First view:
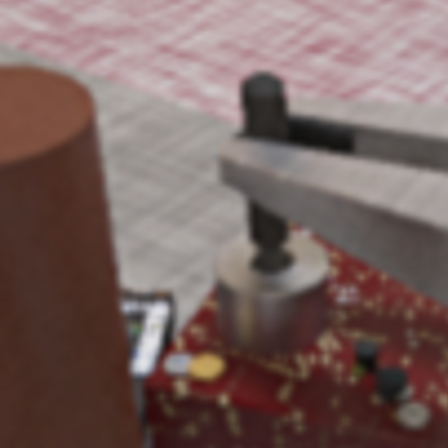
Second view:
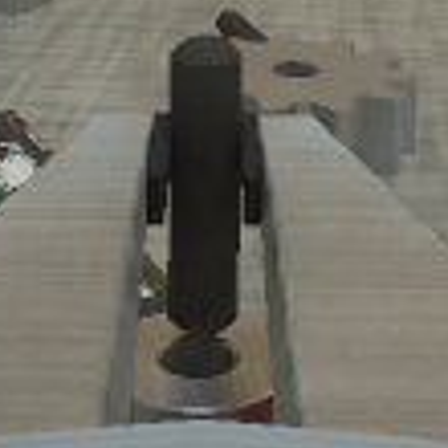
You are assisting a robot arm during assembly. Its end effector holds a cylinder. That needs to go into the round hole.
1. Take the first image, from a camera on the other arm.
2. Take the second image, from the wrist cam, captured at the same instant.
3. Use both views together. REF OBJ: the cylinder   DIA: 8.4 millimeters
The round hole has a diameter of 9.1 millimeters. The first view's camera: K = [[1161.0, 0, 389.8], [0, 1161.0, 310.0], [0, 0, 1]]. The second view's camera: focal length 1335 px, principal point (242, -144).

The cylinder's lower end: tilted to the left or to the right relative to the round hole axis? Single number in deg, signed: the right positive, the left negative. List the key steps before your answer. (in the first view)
Lower end at (270, 242)
30 mm back along its center line: (263, 103)
If it were straight, that would be at (264, 102)
The difference has a component of 0.7 px to the left
At about 5.62 px/mm, that's 0.7 / 5.62 = 0.1 mm
Its top leans asin(0.1 / 30) = 0° that way
=> 0

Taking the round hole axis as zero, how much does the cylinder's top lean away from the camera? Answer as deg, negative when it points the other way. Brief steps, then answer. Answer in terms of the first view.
Lower end at (270, 242)
30 mm back along its center line: (263, 103)
If it were straight, that would be at (264, 102)
The difference has a component of 0.7 px nearer to the camera
At about 2.53 px/mm, that's 0.7 / 2.53 = 0.3 mm
Its top leans asin(0.3 / 30) = 1° that way, so its lower end points further from the camera
=> -1
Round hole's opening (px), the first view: (271, 259)
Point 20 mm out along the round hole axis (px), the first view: (268, 170)
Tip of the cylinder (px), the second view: (202, 325)
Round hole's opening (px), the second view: (197, 355)
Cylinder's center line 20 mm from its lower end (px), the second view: (204, 165)
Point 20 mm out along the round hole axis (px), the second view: (201, 196)
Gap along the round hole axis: 3.5 mm
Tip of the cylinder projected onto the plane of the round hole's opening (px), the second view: (201, 353)
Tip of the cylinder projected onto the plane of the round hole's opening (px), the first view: (270, 258)

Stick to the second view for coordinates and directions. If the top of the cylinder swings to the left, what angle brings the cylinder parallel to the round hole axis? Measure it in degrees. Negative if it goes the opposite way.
-1
